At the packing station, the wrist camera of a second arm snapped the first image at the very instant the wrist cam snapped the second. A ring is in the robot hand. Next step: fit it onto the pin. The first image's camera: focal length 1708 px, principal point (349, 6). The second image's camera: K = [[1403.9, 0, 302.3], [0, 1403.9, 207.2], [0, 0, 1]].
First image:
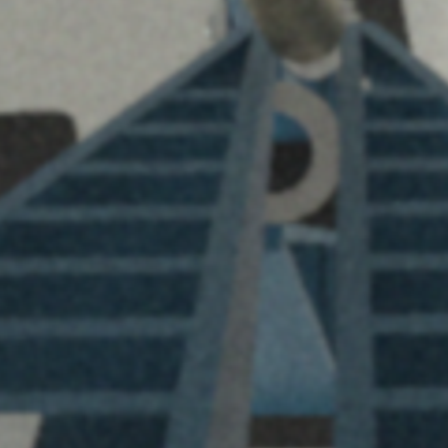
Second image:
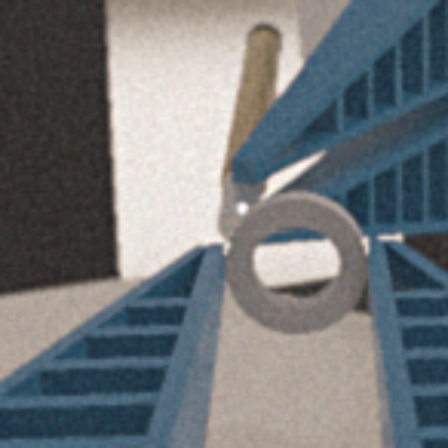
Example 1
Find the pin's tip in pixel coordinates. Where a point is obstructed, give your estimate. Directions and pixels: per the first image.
(312, 49)
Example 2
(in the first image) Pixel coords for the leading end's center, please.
(273, 151)
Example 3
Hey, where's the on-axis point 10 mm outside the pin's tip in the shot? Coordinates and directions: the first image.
(315, 59)
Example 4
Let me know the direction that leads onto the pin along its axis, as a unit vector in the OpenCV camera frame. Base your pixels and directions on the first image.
[-0.02, -0.15, -0.99]
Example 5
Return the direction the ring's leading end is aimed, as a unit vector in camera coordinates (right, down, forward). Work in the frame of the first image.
[0.07, -0.13, -0.99]
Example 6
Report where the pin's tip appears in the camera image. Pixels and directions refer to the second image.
(237, 227)
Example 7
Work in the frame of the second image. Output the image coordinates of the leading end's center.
(296, 258)
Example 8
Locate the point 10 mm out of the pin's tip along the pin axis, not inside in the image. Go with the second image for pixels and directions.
(234, 250)
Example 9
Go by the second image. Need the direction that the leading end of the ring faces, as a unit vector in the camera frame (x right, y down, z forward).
[0.02, -0.25, 0.97]
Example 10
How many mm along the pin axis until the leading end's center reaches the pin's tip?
30 mm
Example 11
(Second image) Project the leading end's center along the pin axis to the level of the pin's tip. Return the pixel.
(298, 185)
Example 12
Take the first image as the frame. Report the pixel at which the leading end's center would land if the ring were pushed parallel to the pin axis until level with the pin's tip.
(256, 135)
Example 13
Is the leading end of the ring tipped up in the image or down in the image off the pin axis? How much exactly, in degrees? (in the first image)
1 degree down
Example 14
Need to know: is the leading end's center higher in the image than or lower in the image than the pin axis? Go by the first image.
Lower
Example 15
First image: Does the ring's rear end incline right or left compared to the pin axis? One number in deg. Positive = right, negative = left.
-5
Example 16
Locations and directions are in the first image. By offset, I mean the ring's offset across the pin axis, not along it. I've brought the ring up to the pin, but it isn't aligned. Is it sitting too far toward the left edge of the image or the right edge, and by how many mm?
The left edge, 6 mm
